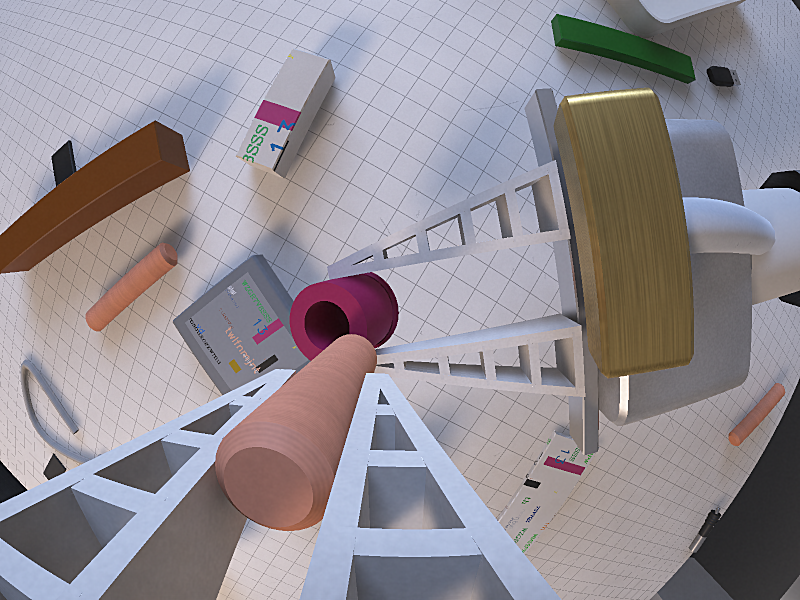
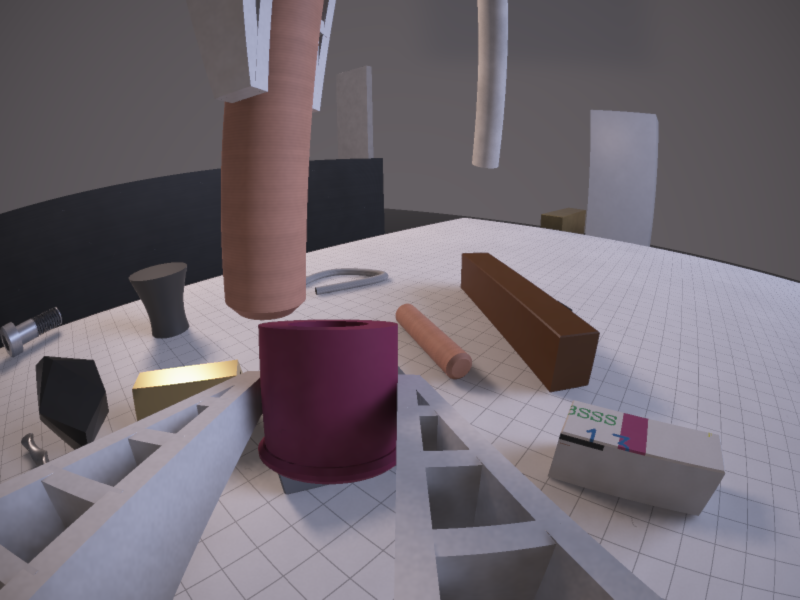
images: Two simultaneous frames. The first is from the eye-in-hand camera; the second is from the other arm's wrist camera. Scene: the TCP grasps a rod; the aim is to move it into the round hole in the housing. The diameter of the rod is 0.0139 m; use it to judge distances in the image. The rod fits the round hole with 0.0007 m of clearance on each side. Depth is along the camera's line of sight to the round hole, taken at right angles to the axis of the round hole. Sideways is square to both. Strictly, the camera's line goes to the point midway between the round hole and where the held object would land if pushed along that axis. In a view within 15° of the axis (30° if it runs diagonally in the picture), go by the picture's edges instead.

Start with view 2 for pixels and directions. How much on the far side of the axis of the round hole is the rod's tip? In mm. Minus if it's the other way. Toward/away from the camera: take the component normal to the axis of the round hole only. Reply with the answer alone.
-5.4
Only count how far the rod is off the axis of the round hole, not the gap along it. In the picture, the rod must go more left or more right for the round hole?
More right
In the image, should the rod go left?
No
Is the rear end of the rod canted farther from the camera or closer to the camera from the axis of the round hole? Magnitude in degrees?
19° closer
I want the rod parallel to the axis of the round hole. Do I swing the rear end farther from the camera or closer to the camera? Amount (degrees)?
19° farther
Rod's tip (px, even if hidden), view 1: (353,357)
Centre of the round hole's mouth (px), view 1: (326,326)
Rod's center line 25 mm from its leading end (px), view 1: (338,379)
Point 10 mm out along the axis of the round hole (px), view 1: (308,334)
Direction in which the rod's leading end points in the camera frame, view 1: [0.01, -0.04, 1.00]
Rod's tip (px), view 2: (266,309)
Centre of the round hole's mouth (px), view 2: (328,323)
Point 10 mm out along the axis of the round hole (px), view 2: (328,270)
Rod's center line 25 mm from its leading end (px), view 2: (265,157)
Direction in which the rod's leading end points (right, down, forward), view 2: [-0.07, 0.94, 0.32]
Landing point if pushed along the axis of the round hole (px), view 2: (266,326)
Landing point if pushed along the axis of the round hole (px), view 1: (357,354)
